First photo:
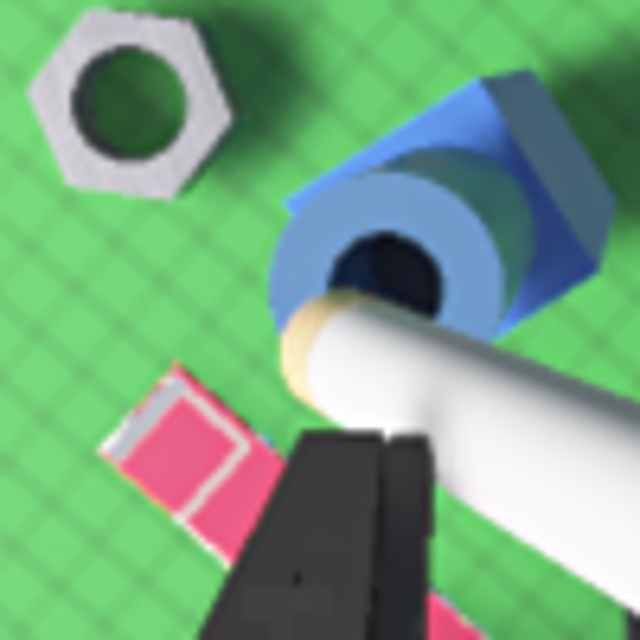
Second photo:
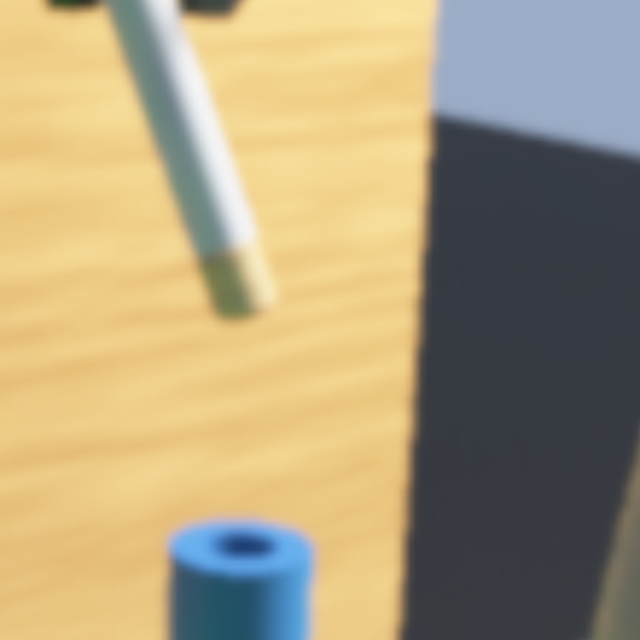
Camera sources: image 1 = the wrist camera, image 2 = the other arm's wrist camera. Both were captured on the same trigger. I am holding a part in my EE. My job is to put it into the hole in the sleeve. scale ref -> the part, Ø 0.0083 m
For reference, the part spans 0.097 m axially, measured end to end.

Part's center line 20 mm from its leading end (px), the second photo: (196, 168)
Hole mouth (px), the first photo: (386, 289)
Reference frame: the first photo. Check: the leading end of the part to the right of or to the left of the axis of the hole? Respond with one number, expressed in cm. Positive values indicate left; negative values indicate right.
0.0
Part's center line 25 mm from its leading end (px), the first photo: (437, 399)
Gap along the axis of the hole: 3.1 cm
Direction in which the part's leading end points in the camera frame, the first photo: [-0.35, -0.08, 0.93]
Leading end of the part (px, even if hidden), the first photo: (338, 349)
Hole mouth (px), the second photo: (241, 545)
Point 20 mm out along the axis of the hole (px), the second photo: (247, 401)
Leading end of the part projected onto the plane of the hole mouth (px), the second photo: (238, 543)
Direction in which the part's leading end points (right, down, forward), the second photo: [0.31, 0.91, 0.28]
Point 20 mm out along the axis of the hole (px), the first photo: (353, 319)
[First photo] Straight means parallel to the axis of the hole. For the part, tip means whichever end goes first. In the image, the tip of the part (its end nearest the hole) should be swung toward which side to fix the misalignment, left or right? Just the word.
right
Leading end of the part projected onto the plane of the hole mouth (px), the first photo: (391, 297)
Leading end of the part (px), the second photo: (247, 314)
